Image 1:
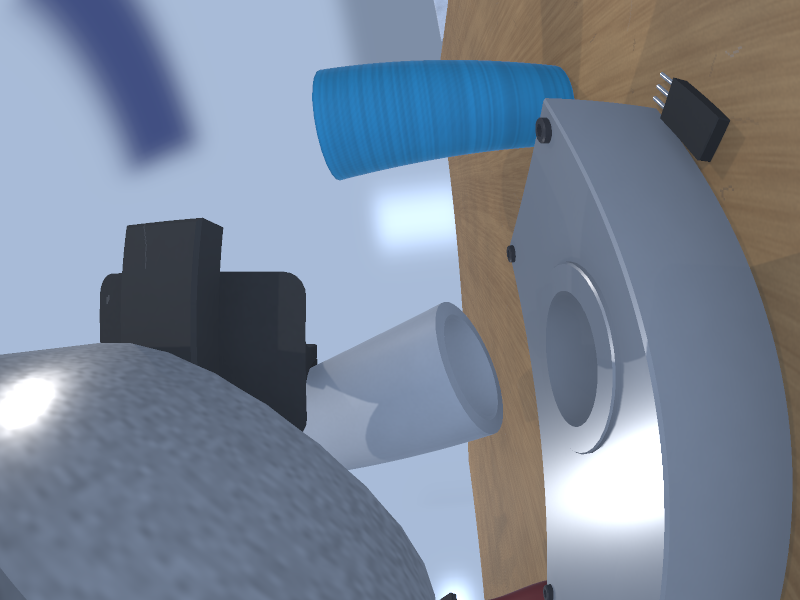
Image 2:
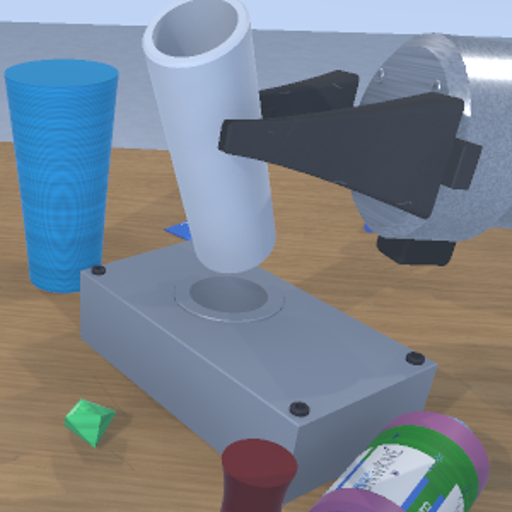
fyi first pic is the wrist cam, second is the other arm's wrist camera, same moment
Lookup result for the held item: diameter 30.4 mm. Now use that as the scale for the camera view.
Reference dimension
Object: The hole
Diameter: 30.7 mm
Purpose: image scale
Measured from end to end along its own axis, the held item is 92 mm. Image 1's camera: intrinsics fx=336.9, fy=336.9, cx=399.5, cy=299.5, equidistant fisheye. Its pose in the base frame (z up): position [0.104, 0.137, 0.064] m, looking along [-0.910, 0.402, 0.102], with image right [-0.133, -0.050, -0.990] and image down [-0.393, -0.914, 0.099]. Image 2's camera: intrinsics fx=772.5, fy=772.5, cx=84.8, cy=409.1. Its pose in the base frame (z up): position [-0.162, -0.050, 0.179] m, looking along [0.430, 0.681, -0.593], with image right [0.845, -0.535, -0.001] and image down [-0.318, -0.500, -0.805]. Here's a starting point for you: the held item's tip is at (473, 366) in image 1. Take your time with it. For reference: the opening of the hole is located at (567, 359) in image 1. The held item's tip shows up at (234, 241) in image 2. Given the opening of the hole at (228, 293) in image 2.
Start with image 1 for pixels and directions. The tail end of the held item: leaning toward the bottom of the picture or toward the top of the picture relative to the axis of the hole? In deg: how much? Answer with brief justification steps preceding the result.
Tip at (473, 366)
50 mm back along its center line: (316, 422)
If it were straight, that would be at (259, 379)
The difference has a component of 49.2 px toward the bottom of the picture
At about 3.73 px/mm, that's 49.2 / 3.73 = 13.2 mm
Its tail end leans asin(13.2 / 50) = 15° that way, so its tip points toward the top of the picture
Answer: Down, 15 degrees
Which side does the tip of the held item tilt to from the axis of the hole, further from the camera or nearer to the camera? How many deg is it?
Nearer, 25 degrees
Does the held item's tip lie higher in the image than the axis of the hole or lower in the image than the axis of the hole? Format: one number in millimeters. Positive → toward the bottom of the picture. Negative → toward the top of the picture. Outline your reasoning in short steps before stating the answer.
Tip at (473, 366), hole at (567, 359)
Gap along the axis ≈ 21.6 mm
Pushed straight in, it lands at (567, 354)
Its miss has a component of 5.1 px toward the top of the picture
Scale that way ≈ 4.46 px/mm
Offset = 5.1 / 4.46 = 1.1 mm
Answer: -1.1
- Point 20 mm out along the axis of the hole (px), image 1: (481, 370)
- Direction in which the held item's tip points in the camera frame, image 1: [0.80, -0.43, -0.43]
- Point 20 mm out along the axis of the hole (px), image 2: (234, 246)
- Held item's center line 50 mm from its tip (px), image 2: (215, 141)
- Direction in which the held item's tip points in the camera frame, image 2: [0.28, 0.47, 0.84]
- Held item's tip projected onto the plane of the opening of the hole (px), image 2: (228, 292)
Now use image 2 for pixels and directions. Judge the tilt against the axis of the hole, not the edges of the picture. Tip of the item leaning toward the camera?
No
